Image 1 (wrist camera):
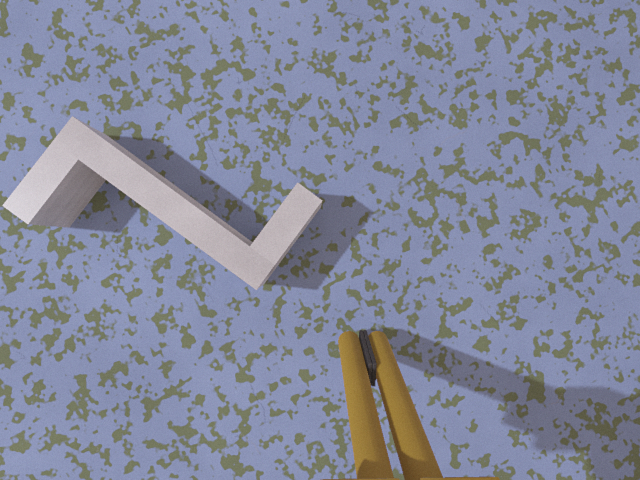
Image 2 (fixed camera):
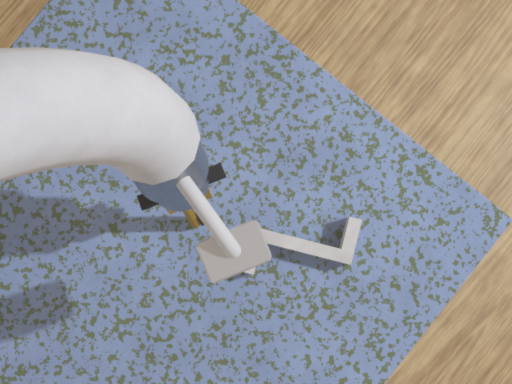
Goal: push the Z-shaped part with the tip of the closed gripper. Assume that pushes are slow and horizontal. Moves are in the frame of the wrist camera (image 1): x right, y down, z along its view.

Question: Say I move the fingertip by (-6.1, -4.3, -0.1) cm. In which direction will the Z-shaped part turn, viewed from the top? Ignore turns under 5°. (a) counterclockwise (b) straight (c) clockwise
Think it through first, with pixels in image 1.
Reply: The push goes from (362, 339) to (242, 255).
In image 1, it goes mostly left.
The center of mass is at (175, 206).
The push's line passes through the center of mass.
Pushing left, through the center of mass, slides it with almost no turn.
Answer: b

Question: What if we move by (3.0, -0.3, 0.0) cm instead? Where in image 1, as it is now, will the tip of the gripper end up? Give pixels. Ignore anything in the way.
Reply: (421, 334)

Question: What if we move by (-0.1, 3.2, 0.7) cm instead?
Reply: (359, 396)
